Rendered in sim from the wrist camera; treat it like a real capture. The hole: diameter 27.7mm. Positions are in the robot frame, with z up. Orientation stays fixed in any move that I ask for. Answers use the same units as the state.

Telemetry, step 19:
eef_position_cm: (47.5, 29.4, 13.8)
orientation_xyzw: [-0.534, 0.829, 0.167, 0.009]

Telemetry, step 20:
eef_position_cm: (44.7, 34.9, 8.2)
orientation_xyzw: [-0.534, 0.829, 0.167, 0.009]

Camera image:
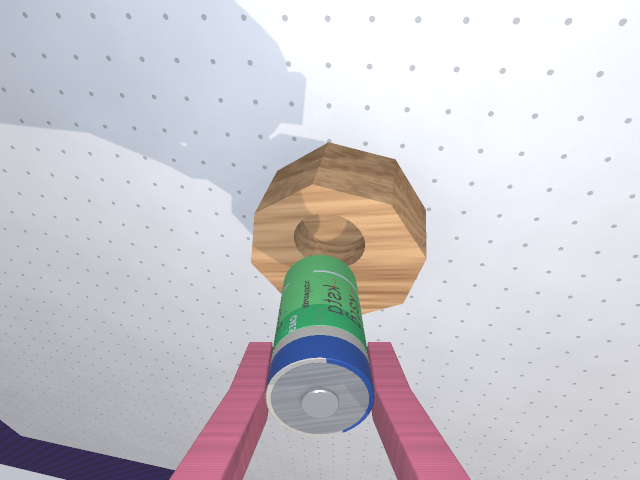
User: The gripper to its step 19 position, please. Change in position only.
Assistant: (2.8, -5.5, 5.6)
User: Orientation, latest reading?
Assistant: [-0.534, 0.829, 0.167, 0.009]
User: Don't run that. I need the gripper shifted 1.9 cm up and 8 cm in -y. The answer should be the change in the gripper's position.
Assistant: (0.0, -8.0, 1.9)
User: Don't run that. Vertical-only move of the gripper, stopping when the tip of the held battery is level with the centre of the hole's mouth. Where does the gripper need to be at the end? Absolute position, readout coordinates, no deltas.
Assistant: (44.7, 34.9, 6.3)
